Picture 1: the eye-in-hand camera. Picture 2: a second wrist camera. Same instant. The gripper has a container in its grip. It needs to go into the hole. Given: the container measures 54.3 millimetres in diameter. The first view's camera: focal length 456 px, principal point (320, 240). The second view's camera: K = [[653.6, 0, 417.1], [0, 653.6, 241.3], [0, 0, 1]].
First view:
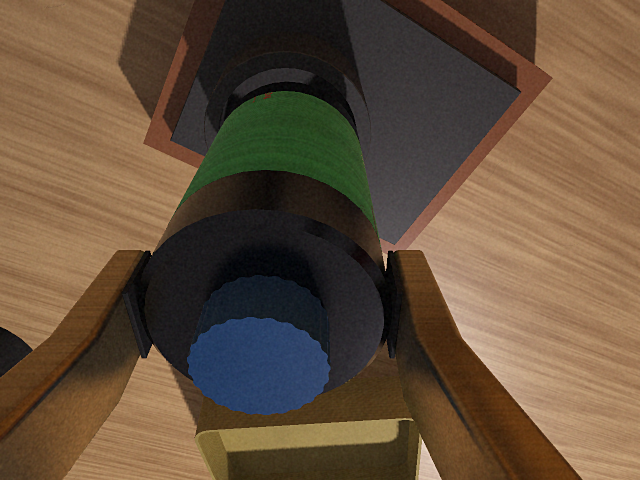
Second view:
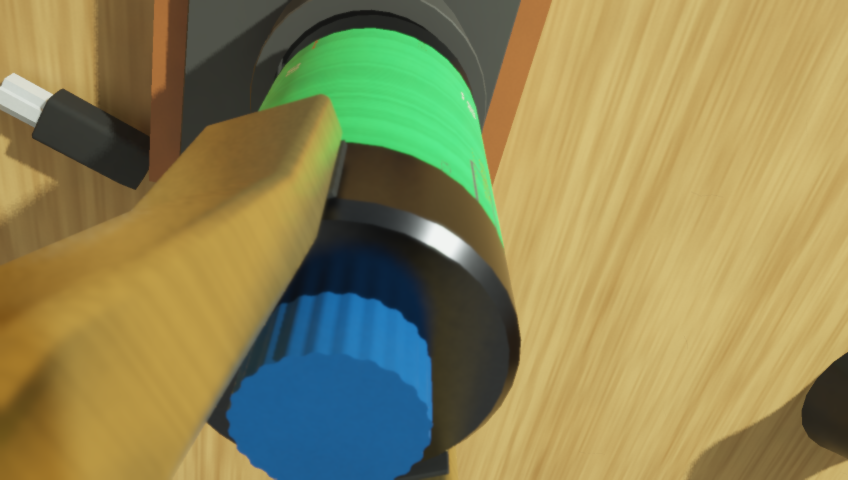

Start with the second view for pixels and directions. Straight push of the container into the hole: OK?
Not yet. Tilt the container's rear end 3° right and 2° to the near side, pivoting on its leading end. Shift the container 1 mm left and 2 mm to the far side. Then slide it straight in.
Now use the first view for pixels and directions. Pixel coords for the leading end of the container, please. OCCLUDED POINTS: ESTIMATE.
(290, 151)
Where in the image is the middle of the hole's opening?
(288, 138)
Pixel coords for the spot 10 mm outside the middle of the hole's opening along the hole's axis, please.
(287, 149)
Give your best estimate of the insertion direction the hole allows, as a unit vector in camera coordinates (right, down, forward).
[-0.02, -0.60, 0.80]
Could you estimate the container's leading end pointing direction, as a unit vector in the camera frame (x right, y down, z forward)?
[0.00, -0.54, 0.84]
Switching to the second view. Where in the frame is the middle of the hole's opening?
(369, 110)
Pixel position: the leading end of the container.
(374, 115)
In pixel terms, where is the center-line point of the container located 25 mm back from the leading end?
(369, 154)
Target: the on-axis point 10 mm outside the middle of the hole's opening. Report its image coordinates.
(369, 123)
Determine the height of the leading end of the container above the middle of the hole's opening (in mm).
8
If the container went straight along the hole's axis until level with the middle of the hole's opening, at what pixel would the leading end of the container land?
(374, 105)
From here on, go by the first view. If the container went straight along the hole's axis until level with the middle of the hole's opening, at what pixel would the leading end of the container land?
(291, 142)
